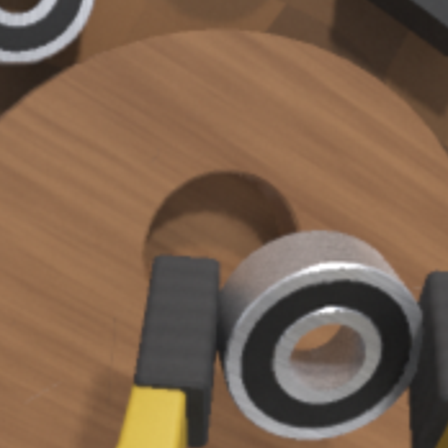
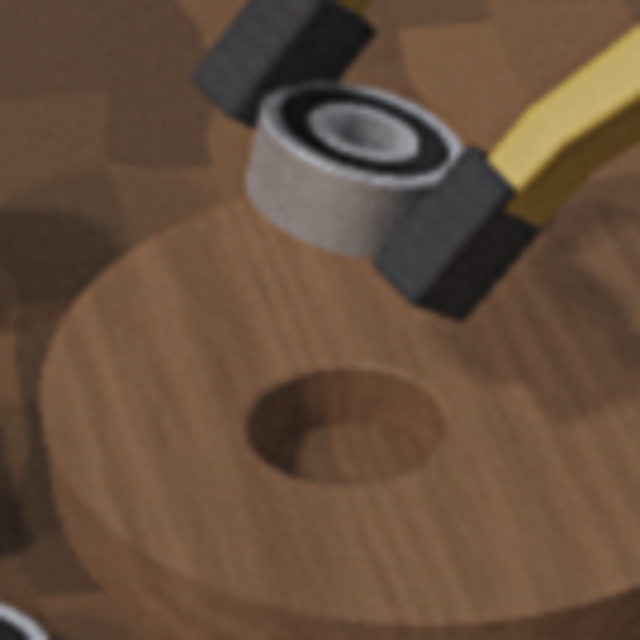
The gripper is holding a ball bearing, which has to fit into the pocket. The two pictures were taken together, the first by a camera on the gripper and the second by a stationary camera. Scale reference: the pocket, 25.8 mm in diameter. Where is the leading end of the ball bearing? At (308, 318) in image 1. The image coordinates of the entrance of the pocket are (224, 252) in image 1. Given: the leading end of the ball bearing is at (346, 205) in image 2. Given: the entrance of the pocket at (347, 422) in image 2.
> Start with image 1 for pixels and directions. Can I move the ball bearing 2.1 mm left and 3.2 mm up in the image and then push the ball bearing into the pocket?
Not yet. Swing the ball bearing's back end 8° right and 13° up in the image, pivoting on its leading end. Then make that move, and guide it straight in.

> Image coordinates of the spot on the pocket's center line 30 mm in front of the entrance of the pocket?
(294, 296)

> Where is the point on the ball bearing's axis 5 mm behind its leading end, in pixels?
(317, 337)

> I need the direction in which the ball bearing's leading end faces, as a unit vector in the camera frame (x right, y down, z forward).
[-0.12, -0.29, 0.95]

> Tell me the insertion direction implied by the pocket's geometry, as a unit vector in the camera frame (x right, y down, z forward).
[-0.26, -0.06, 0.96]

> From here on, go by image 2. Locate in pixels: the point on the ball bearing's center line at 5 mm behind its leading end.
(355, 168)

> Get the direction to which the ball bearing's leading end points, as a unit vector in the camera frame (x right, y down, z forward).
[-0.27, 0.72, 0.63]

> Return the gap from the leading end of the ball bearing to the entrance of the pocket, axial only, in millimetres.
29.7 mm

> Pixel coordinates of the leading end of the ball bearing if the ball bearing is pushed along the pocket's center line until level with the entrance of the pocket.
(352, 405)

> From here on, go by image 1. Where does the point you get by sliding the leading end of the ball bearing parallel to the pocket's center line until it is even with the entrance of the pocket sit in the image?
(237, 271)
